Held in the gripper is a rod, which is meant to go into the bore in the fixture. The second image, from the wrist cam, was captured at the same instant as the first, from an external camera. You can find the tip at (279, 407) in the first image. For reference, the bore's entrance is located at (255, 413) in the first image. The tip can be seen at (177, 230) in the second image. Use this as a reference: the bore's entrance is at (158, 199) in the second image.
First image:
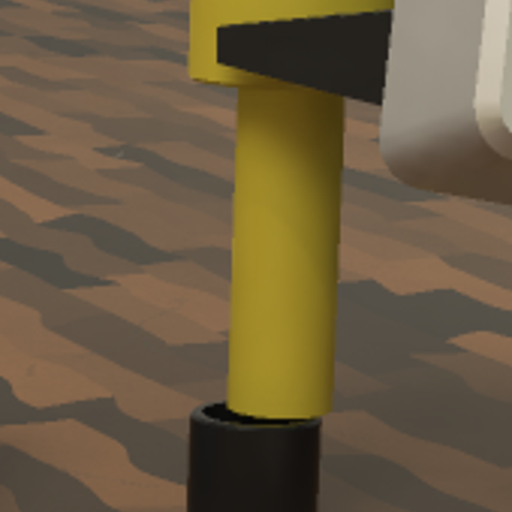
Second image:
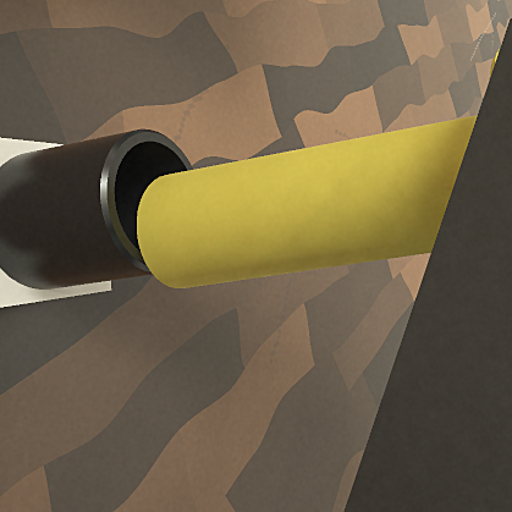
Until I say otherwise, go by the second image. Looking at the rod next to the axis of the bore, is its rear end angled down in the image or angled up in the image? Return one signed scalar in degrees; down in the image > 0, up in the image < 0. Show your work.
Tip at (177, 230)
30 mm back along its center line: (433, 187)
If it were straight, that would be at (434, 189)
The difference has a component of 1.5 px up in the image
At about 9.98 px/mm, that's 1.5 / 9.98 = 0.2 mm
Its rear end leans asin(0.2 / 30) = 0° that way
Answer: 0

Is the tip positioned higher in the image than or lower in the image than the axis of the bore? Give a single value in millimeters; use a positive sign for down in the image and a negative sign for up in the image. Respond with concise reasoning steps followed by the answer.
Tip at (177, 230), bore at (158, 199)
Gap along the axis ≈ 0.2 mm
Pushed straight in, it lands at (176, 231)
Its miss has a component of 33.8 px down in the image
Scale that way ≈ 9.13 px/mm
Offset = 33.8 / 9.13 = 3.7 mm
Answer: 3.7

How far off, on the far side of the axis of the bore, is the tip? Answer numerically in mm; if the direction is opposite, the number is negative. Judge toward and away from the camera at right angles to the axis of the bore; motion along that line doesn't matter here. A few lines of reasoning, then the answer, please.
The second image: tip at (177, 230), bore at (158, 199)
The first image: tip at (279, 407), bore at (255, 413)
Let g be the gap along the axis, d the offset away from the second image's camera, and s the offset downward in the second image
s ≈ 3.7 mm
In the second image it looks 1.3 mm out along the axis: 0.79 g + 0.62 d - 0.02 s = 1.3
In the first image it looks 0.8 mm out along the axis: 0.98 g + 0.2 d + 0.07 s = 0.8
Solving: g = 0.1 mm, d = 2.0 mm
Answer: 2.0

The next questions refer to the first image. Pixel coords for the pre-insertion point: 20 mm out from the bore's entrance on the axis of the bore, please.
(262, 246)

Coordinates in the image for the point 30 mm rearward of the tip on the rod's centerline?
(289, 158)

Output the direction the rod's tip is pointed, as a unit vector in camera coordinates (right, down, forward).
[-0.03, 0.98, 0.17]

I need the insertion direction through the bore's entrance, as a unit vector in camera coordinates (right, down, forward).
[-0.04, 0.98, 0.17]

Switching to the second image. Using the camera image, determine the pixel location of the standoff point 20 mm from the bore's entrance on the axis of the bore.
(327, 170)

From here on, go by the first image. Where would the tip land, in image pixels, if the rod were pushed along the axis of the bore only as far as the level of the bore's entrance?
(279, 408)

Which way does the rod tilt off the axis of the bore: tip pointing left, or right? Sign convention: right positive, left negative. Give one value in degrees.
0
